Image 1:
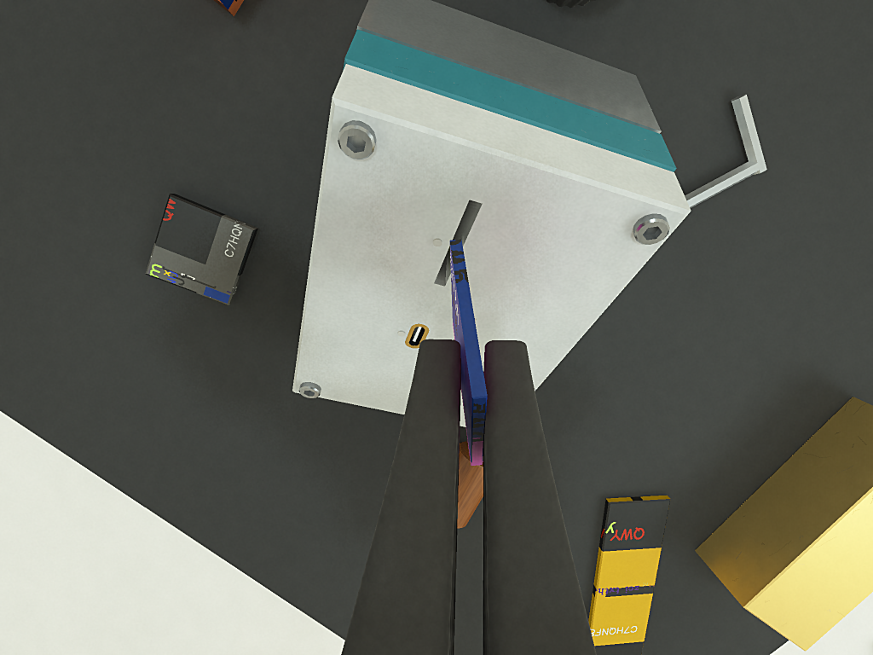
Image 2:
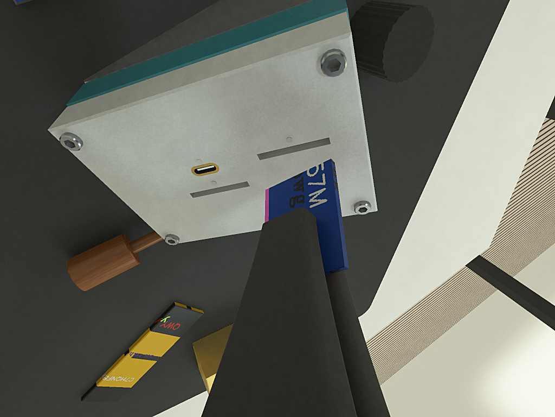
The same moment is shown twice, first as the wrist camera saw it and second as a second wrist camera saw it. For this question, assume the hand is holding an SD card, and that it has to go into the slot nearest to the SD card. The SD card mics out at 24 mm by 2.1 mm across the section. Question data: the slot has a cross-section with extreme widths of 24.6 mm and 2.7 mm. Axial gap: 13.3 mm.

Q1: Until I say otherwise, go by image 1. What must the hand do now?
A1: Tilt the SD card's back end 8 degrees left, pivoting on its leading end. Twist it 19 degrees clockwise, as seen from its back end. Move the SD card 2 mm away from the camera. Then push it straight in.
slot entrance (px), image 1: [456, 246]
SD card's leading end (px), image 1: [456, 285]
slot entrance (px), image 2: [292, 149]
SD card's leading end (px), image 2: [297, 176]
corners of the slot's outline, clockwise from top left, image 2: [256, 154], [329, 137], [330, 144], [259, 160]
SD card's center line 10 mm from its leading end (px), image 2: [299, 204]
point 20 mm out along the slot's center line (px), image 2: [291, 194]
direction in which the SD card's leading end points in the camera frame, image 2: [-0.01, -0.85, 0.53]
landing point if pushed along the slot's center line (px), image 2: [298, 148]
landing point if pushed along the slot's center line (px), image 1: [458, 240]
